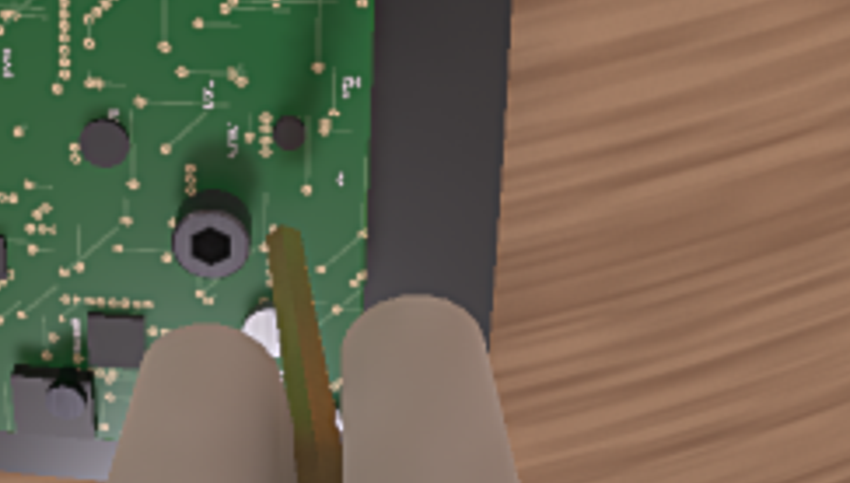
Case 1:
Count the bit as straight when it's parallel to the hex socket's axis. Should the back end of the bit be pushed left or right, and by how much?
Left, 3.9°
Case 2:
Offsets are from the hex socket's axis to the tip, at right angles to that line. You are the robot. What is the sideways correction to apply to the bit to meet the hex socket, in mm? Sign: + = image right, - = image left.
-8.4 mm
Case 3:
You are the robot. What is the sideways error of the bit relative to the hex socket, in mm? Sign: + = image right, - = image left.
+8.4 mm
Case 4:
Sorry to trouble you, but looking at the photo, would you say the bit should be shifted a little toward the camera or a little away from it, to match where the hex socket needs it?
away
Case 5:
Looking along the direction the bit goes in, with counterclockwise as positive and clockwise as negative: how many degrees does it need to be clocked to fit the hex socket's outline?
-11.1°
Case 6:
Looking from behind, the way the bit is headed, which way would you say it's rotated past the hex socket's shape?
Counterclockwise.
